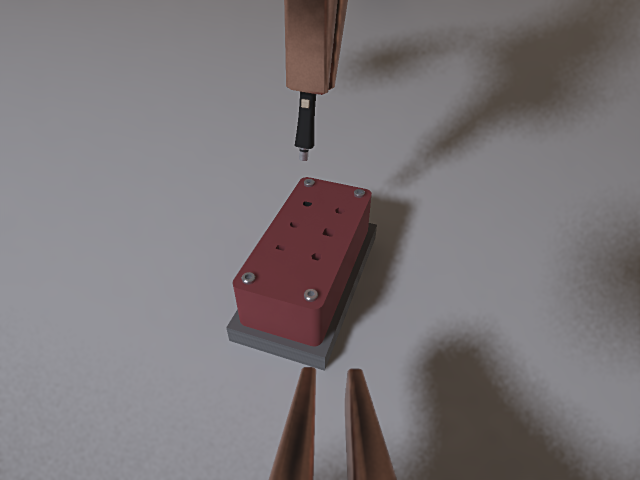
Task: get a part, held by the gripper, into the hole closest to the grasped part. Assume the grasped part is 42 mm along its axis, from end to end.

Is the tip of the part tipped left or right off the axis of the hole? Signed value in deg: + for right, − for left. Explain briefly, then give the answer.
Tip at (303, 159)
20 mm back along its center line: (306, 112)
If it were straight, that would be at (302, 116)
The difference has a component of 4.6 px right
At about 2.5 px/mm, that's 4.6 / 2.5 = 1.8 mm
Its upper end leans asin(1.8 / 20) = 5° that way, so its tip points left
So: -5
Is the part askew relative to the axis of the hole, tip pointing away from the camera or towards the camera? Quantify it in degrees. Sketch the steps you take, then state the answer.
Tip at (303, 159)
20 mm back along its center line: (306, 112)
If it were straight, that would be at (302, 116)
The difference has a component of 4.3 px away from the camera
At about 1.16 px/mm, that's 4.3 / 1.16 = 3.7 mm
Its upper end leans asin(3.7 / 20) = 11° that way, so its tip points towards the camera
So: towards, 11 degrees
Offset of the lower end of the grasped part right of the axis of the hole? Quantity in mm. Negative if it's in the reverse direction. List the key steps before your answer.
Tip at (303, 159), hole at (307, 203)
Gap along the axis ≈ 23.4 mm
Pushed straight in, it lands at (304, 203)
Its miss has a component of 2.9 px left
Scale that way ≈ 2.16 px/mm
Offset = 2.9 / 2.16 = 1.3 mm
So: -1.3
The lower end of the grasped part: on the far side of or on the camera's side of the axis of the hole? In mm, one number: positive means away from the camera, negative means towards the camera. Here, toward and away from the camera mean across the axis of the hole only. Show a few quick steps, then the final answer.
Tip at (303, 159), hole at (307, 203)
Gap along the axis ≈ 23.4 mm
Pushed straight in, it lands at (304, 203)
Its miss has a component of 0.7 px away from the camera
Scale that way ≈ 1.33 px/mm
Offset = 0.7 / 1.33 = 0.5 mm
So: 0.5
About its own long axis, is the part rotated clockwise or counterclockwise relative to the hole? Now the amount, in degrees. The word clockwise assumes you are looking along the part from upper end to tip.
Can't tell exactly from this view: probably between 31 degrees clockwise and 14 degrees counterclockwise. A closer look or another angle would help.
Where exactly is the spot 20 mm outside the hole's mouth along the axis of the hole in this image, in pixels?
(306, 166)
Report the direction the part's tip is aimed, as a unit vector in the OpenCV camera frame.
[-0.09, 0.85, 0.52]
